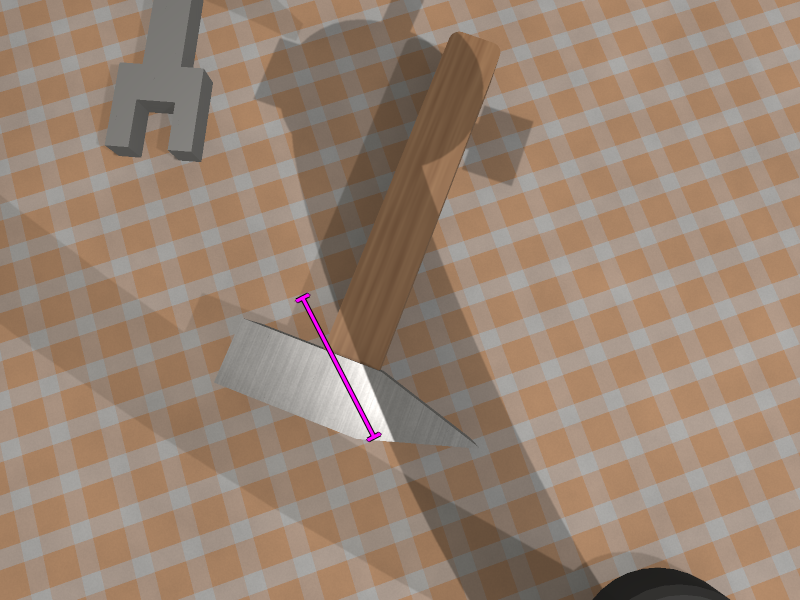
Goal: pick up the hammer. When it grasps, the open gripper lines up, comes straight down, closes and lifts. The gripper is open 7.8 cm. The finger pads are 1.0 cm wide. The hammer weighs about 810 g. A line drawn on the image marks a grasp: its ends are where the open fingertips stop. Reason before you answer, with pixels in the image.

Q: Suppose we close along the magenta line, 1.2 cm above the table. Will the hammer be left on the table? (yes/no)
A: Open fingertips: (302, 297) and (373, 436)
Way in: a finger hits the hammer at (382, 440).
Answer: yes
